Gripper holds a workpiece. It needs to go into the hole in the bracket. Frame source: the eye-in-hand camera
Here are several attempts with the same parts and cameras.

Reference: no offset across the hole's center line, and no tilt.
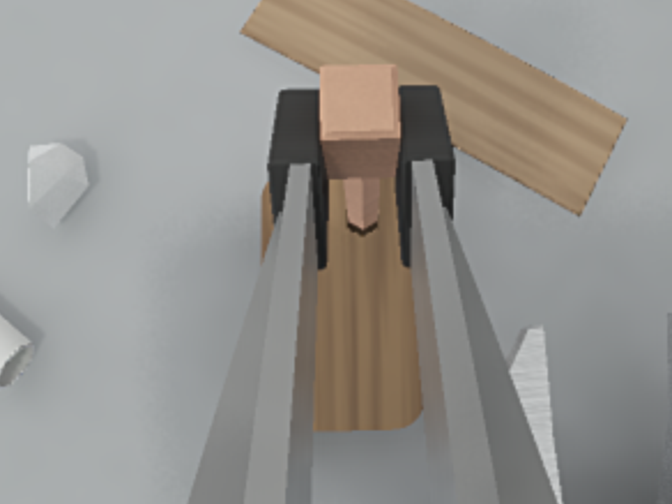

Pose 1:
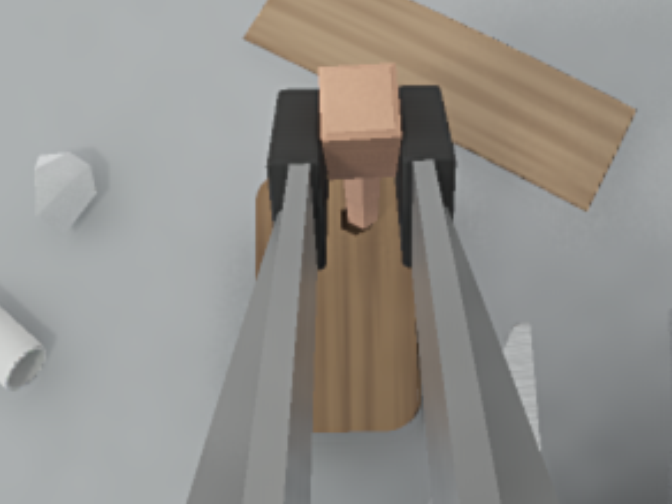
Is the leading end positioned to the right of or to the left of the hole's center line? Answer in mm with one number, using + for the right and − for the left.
2.6
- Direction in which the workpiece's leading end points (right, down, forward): [0.01, 0.20, 0.98]

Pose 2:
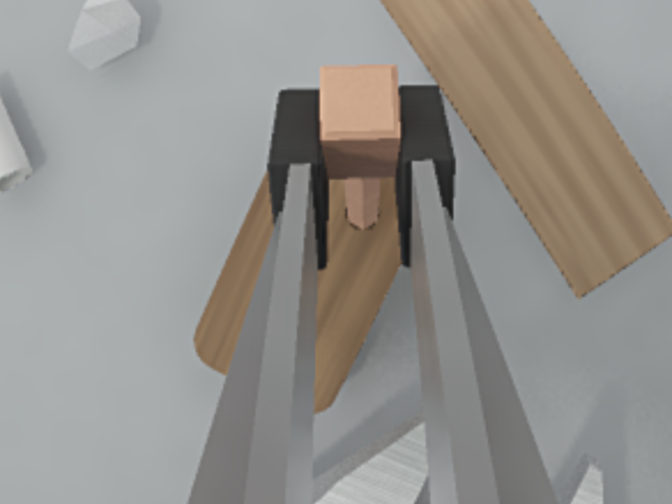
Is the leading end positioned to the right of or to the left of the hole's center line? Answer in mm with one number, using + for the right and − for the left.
0.3
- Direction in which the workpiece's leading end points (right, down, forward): [0.01, 0.20, 0.98]

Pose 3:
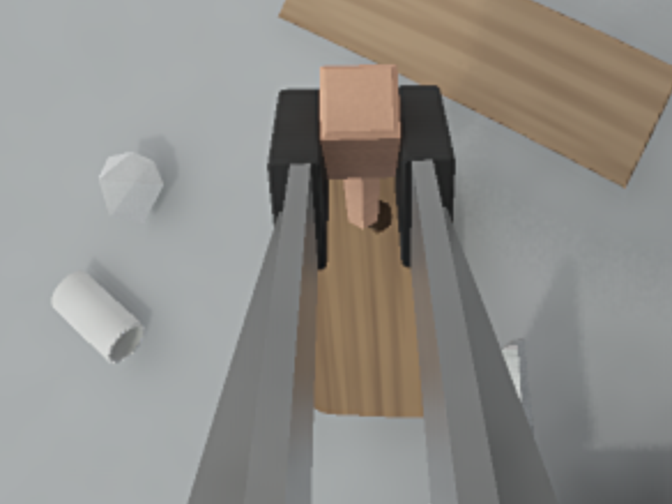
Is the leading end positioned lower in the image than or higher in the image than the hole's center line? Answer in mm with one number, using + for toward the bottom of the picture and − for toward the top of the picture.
-1.3
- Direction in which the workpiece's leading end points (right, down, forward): [0.01, 0.20, 0.98]

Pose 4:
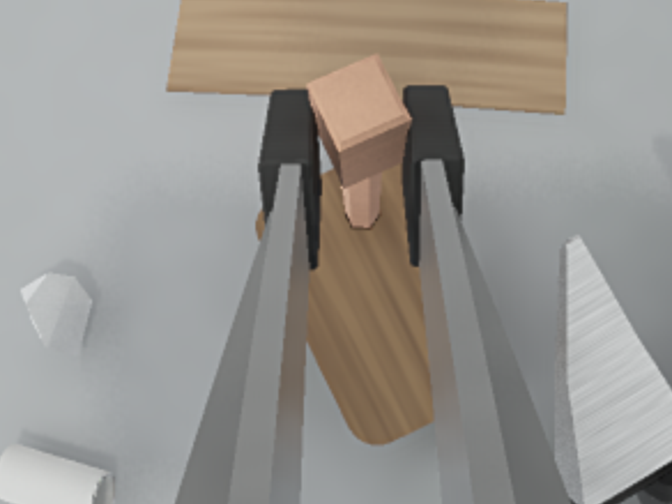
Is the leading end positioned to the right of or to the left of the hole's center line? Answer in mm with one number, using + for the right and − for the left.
0.0
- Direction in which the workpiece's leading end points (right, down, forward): [0.01, 0.20, 0.98]
